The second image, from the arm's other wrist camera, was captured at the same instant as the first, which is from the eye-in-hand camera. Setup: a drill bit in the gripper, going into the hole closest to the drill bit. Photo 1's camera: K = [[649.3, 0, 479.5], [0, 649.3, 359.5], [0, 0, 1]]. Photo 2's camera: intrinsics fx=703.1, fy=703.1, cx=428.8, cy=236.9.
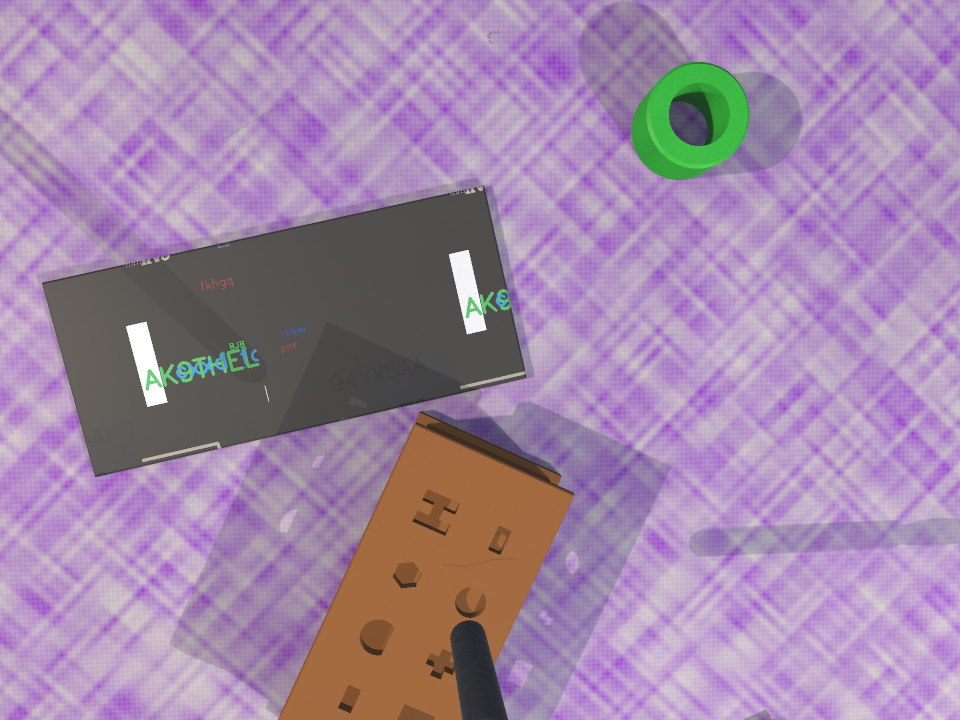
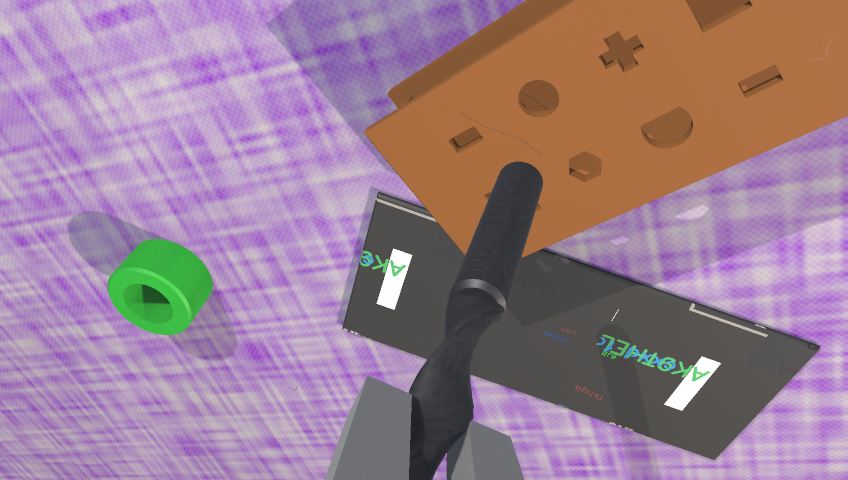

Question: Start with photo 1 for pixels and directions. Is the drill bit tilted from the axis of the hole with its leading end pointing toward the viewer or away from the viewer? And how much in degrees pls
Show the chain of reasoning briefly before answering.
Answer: Leading end at (467, 635)
20 mm back along its center line: (478, 686)
If it were straight, that would be at (470, 685)
The difference has a component of 2.3 px away from the viewer
At about 4.91 px/mm, that's 2.3 / 4.91 = 0.5 mm
Its tail end leans asin(0.5 / 20) = 1° that way, so its leading end points toward the viewer
=> toward, 1°
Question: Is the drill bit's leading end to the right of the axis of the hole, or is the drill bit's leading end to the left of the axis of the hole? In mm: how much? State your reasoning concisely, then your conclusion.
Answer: Leading end at (467, 635), hole at (470, 602)
Gap along the axis ≈ 25.0 mm
Pushed straight in, it lands at (465, 589)
Its miss has a component of 4.6 px to the left
Scale that way ≈ 3.77 px/mm
Offset = 4.6 / 3.77 = 1.2 mm
=> left, 1.2 mm
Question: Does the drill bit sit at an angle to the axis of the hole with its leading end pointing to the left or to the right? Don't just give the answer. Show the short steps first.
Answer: Leading end at (467, 635)
20 mm back along its center line: (478, 686)
If it were straight, that would be at (470, 685)
The difference has a component of 7.7 px to the right
At about 5.09 px/mm, that's 7.7 / 5.09 = 1.5 mm
Its tail end leans asin(1.5 / 20) = 4° that way, so its leading end points to the left
=> left
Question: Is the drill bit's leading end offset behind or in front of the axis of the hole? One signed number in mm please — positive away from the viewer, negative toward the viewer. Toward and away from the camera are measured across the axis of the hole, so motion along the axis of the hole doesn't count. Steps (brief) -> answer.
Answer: Photo 1: leading end at (467, 635), hole at (470, 602)
Photo 2: leading end at (521, 179), hole at (538, 99)
Let g be the gap along the axis, d the offset away from photo 1's camera, and s the offset to the right in photo 1
s ≈ -1.2 mm
In photo 1 it looks 7.0 mm out along the axis: 0.41 g + 0.91 d + 0.01 s = 7.0
In photo 2 it looks 14.4 mm out along the axis: 0.44 g - 0.85 d - 0.28 s = 14.4
Solving: g = 25.0 mm, d = -3.6 mm
=> -3.6
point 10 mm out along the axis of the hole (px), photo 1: (471, 620)
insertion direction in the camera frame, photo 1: [-0.05, -0.06, 1.00]
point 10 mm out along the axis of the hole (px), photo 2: (533, 122)
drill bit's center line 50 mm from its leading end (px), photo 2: (451, 374)
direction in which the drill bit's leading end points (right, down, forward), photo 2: [0.27, -0.54, 0.79]
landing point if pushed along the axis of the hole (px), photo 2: (535, 115)
